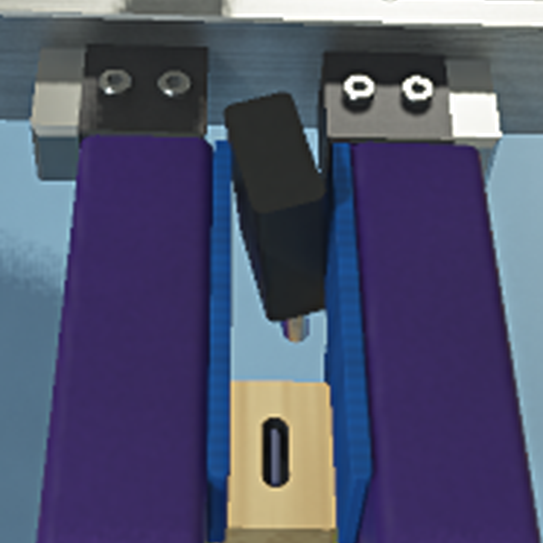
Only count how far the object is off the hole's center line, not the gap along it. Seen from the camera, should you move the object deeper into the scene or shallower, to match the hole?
Shallower

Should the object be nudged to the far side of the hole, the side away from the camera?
No

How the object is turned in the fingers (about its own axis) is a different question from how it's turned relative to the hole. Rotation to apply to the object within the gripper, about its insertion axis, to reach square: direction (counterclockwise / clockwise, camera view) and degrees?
clockwise, 14°

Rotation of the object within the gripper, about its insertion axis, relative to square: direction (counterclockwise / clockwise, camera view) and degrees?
counterclockwise, 14°

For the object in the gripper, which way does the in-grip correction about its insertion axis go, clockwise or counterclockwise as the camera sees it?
clockwise

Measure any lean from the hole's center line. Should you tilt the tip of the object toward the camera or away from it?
toward

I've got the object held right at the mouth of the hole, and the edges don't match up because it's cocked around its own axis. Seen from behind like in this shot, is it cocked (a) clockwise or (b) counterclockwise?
b

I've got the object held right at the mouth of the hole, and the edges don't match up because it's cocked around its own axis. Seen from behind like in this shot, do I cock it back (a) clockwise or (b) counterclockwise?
a

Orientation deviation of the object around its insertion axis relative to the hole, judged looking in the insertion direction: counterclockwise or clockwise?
counterclockwise

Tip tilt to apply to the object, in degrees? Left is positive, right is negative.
+6°
